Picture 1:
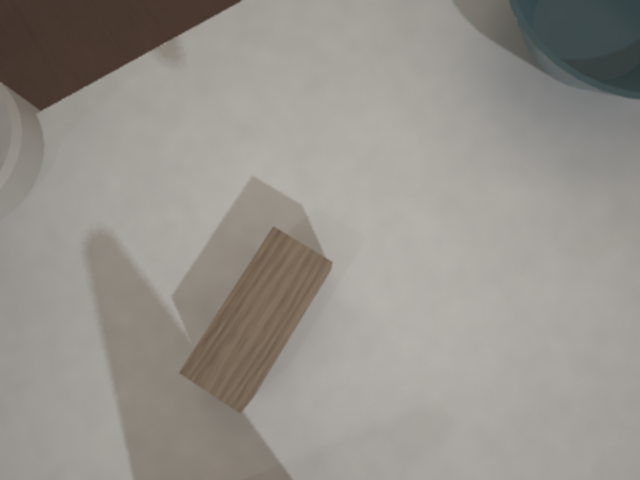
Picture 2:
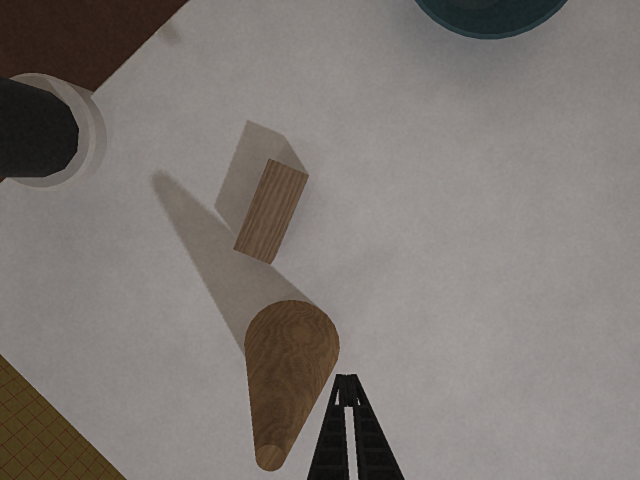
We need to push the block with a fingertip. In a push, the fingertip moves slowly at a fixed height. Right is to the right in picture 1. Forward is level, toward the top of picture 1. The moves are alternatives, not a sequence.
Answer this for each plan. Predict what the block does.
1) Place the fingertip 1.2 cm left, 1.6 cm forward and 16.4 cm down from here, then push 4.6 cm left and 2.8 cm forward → It slides, and turns clockwise by about 30° (seen from above).
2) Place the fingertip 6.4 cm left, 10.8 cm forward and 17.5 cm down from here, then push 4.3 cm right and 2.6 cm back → It slides, and turns clockwise by about 45° (seen from above).
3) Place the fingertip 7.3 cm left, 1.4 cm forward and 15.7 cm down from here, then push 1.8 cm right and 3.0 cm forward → It slides along with almost no turn.
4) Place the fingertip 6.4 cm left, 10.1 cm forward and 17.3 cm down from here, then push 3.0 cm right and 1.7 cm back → It slides, and turns clockwise by about 30° (seen from above).
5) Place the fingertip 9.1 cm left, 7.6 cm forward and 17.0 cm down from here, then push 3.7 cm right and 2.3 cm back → It slides, and turns counterclockwise by about 25° (seen from above).
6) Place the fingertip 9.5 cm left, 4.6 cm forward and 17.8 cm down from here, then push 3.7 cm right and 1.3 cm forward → It slides, and turns counterclockwise by about 20° (seen from above).
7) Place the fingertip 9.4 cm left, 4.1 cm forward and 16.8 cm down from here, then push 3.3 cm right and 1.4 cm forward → It slides, and turns counterclockwise by about 15° (seen from above).
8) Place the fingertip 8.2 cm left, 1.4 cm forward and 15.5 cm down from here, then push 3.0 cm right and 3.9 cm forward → It slides along with almost no turn.
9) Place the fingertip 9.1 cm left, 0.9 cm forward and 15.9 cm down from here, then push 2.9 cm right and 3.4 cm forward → It slides along with almost no turn.
